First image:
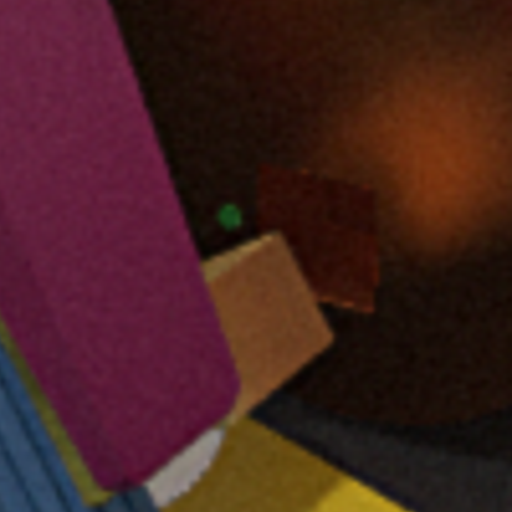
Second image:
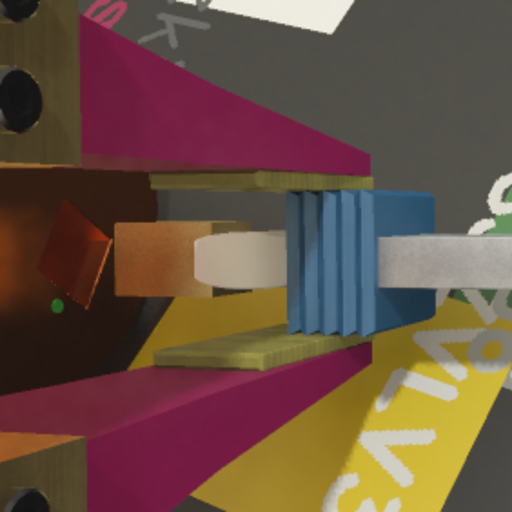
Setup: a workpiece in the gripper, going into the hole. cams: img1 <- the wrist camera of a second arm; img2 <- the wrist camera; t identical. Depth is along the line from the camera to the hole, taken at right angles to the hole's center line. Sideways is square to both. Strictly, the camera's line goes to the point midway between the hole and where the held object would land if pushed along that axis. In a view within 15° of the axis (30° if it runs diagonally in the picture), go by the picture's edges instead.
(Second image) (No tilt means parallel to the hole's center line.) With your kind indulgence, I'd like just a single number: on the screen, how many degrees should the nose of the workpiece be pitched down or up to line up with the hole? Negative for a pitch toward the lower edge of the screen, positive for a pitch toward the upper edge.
-2°
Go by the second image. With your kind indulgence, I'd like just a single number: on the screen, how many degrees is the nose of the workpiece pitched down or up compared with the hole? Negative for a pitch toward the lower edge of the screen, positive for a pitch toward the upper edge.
+2°
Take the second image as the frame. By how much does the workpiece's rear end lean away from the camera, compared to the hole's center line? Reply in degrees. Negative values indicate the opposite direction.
-1
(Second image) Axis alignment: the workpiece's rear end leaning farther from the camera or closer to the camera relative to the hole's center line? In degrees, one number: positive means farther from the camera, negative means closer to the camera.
-1
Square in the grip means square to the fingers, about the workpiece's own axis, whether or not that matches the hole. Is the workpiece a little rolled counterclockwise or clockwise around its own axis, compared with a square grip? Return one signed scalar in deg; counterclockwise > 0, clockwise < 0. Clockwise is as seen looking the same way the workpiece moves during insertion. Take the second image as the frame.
0
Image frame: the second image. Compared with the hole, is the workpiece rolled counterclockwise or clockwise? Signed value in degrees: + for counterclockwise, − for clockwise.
+33
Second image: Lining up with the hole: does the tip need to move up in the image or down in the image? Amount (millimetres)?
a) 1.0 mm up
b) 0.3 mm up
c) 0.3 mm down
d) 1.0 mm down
a
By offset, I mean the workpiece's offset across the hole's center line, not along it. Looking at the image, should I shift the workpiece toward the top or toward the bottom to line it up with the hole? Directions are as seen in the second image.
Shift it toward the top of the image.
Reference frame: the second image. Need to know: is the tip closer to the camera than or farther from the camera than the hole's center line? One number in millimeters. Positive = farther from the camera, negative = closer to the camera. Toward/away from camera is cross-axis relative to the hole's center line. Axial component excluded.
+1.8
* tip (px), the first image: (264, 300)
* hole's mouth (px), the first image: (315, 237)
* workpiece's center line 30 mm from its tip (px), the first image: (56, 461)
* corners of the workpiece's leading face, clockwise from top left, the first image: (198, 266), (280, 233), (332, 335), (249, 366)
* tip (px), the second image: (136, 257)
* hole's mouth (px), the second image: (76, 253)
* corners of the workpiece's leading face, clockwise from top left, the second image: (113, 224), (157, 223), (158, 288), (115, 293)
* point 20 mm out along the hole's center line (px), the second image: (192, 249)
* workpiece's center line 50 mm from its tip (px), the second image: (440, 259)
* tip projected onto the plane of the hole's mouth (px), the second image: (84, 259)
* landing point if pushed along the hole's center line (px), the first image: (315, 257)
